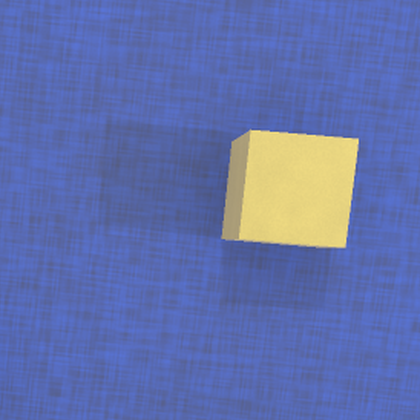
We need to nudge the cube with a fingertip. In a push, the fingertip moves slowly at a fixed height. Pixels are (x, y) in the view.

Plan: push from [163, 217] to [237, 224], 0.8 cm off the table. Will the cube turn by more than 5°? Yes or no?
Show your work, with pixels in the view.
In the view, it goes mostly right.
The center of mass is at [285, 192]. Projected to the push's height, it's at [279, 193].
The push's line passes below the center of mass.
Pushing right, below the center of mass, turns it counterclockwise.
Answer: Yes
